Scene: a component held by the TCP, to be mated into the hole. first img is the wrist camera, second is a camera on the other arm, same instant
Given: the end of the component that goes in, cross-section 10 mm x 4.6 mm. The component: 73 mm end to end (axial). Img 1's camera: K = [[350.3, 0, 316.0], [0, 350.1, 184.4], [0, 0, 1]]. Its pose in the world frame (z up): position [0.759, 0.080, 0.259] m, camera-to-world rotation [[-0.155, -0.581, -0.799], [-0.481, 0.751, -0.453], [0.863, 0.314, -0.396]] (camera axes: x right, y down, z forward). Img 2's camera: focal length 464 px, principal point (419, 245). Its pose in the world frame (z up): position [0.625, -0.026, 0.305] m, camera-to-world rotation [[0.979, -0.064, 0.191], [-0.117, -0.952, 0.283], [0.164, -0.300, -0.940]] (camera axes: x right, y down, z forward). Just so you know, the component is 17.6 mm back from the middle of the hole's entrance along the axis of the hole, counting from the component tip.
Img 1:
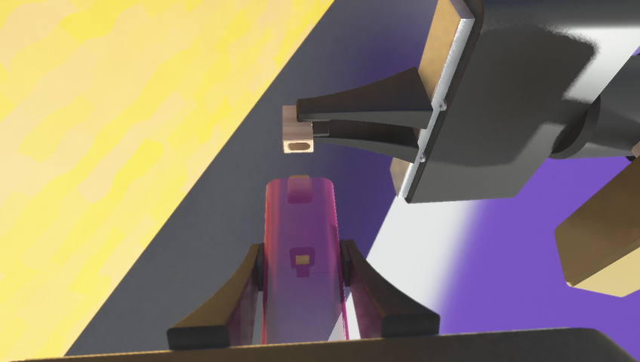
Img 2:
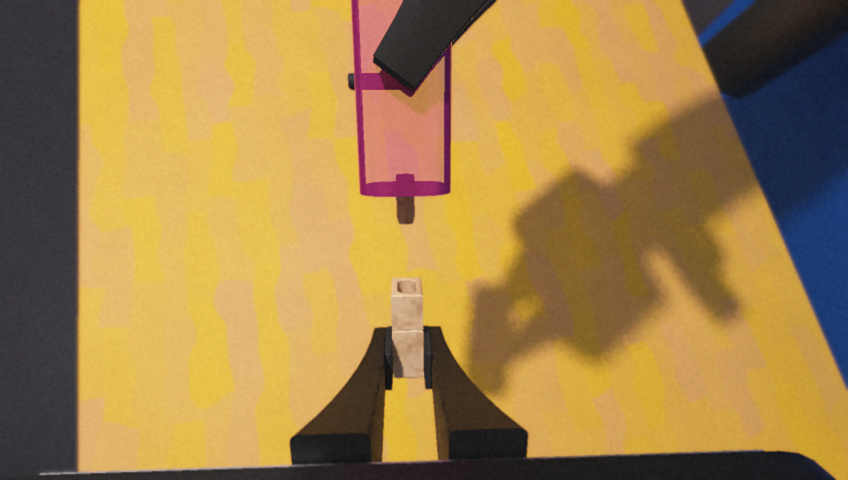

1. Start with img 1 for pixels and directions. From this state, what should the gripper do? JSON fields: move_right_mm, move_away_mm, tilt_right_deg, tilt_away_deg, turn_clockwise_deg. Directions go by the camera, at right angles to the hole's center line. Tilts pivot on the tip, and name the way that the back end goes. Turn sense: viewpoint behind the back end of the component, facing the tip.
{"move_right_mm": 0.0, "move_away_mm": 0.1, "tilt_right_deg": 0, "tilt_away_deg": 0, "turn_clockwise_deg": 0}
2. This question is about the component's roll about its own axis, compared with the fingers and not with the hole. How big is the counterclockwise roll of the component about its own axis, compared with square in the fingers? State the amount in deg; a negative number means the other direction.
0.0
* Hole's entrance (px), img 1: (298, 146)
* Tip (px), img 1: (299, 177)
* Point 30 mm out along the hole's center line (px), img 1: (300, 202)
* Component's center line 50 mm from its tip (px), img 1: (303, 295)
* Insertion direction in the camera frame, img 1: [-0.06, -0.80, 0.59]
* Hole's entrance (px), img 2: (406, 285)
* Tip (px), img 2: (405, 221)
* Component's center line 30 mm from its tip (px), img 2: (403, 98)
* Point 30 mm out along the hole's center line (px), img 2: (404, 172)
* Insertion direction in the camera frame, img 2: [0.01, 0.96, 0.27]
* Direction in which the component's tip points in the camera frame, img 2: [0.01, 0.96, 0.27]
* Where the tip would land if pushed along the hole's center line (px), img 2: (407, 285)
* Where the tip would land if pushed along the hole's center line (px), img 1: (298, 146)
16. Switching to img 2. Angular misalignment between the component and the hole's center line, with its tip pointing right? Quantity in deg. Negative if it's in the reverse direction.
0.0
